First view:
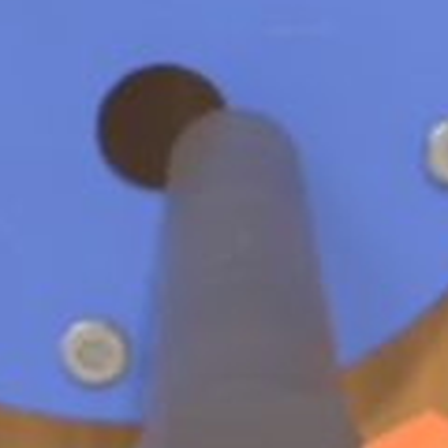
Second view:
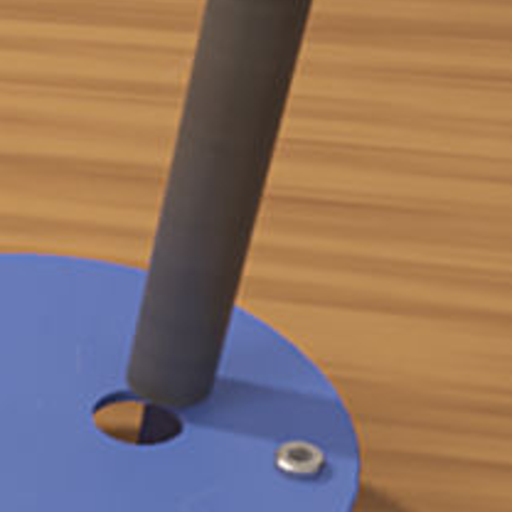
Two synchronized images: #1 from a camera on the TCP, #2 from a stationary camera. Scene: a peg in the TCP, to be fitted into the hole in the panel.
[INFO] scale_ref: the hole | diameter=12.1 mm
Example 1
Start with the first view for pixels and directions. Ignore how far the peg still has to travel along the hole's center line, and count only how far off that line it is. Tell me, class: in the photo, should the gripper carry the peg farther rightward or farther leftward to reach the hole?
It should carry it farther leftward.
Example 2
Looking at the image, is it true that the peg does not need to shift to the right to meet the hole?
Yes
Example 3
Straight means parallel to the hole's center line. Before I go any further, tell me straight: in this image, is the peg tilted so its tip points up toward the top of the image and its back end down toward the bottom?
Yes
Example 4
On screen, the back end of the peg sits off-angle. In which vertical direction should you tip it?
Up
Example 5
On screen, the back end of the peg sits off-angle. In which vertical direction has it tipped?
Down
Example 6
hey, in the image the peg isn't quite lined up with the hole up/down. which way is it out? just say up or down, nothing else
down
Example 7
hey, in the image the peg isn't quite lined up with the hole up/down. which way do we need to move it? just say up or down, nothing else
up
